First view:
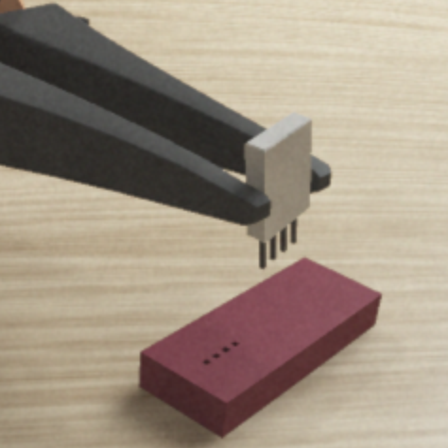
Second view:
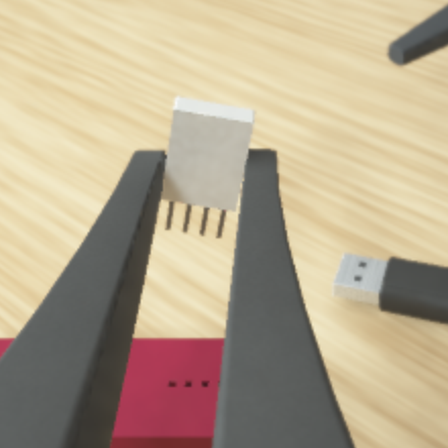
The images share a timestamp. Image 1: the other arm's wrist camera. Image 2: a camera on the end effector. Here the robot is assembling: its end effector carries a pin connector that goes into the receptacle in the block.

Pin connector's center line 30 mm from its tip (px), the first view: x=279, y=130
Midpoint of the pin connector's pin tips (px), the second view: x=193, y=232
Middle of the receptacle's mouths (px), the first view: x=220, y=352
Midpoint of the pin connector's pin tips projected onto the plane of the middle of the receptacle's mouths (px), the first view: x=260, y=374
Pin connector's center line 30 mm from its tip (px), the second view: x=215, y=108
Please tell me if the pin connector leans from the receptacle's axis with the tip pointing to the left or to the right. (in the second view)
Left
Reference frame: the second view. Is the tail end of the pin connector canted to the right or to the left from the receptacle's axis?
Right
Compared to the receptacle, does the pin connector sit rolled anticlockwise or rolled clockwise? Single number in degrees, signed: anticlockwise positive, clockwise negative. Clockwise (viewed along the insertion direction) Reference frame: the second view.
0
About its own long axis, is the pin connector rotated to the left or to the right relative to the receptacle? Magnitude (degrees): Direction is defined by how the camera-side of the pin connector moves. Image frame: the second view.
0 deg
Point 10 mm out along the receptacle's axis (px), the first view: x=225, y=316
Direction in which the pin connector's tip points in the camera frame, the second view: [-0.19, 0.85, 0.49]
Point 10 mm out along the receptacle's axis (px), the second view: x=194, y=350
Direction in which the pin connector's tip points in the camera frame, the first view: [0.07, 0.69, 0.72]
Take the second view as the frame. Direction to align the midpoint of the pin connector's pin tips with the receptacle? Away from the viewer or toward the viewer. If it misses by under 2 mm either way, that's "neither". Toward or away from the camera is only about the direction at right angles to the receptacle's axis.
Toward
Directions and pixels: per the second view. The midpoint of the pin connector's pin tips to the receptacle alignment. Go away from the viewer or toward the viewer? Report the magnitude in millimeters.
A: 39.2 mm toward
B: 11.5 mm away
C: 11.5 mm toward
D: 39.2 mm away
C
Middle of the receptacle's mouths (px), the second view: x=197, y=383
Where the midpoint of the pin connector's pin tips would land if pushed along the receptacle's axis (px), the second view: x=203, y=341
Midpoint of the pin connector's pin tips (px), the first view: x=278, y=254
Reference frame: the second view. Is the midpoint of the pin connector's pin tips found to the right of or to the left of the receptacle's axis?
Right
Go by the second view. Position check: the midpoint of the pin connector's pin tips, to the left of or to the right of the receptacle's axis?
Right
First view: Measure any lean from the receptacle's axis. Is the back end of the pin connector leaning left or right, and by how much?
Left, 6°
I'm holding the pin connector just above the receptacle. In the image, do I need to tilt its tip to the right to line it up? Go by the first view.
No
